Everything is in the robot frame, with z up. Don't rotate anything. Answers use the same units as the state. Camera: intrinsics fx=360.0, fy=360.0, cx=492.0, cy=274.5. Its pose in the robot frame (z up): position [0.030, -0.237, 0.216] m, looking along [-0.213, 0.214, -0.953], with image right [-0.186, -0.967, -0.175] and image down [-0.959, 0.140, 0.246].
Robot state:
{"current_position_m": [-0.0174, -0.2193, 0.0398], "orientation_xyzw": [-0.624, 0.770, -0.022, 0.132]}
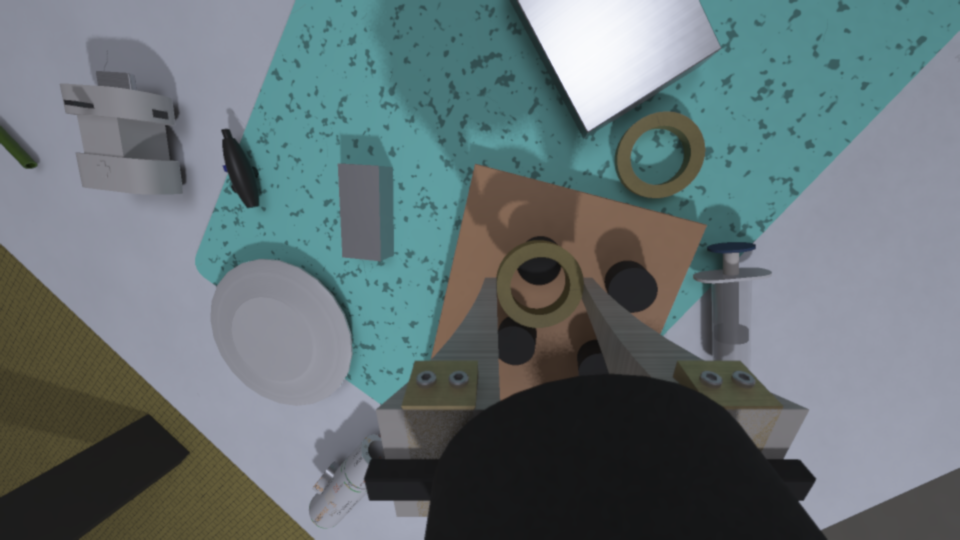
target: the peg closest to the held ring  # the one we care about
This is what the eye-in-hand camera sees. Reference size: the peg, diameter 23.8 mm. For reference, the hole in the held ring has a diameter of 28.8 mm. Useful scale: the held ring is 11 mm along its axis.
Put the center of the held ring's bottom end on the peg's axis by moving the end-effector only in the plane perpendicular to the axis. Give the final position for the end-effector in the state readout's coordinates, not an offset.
[-0.0099, -0.2210, 0.0398]
